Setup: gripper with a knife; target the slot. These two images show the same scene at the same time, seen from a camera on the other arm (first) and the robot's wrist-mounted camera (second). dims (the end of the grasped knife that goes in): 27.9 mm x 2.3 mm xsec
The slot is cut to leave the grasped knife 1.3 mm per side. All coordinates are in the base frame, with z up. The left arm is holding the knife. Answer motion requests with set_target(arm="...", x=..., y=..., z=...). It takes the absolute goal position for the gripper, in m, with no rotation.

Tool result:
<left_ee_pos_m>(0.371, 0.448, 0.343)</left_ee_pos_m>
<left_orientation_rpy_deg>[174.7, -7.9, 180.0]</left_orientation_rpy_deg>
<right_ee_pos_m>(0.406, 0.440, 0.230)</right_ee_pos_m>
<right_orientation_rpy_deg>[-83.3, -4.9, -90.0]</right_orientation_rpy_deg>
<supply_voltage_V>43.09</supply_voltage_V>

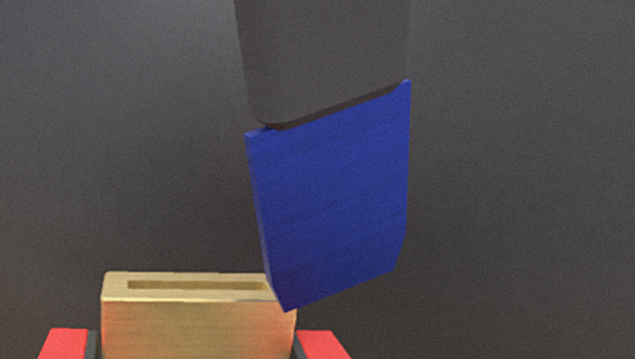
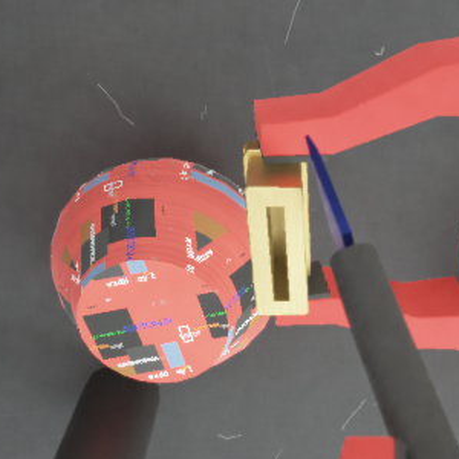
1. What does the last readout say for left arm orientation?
[174.7, -7.9, 180.0]
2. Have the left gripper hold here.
set_target(arm="left", x=0.371, y=0.448, z=0.343)
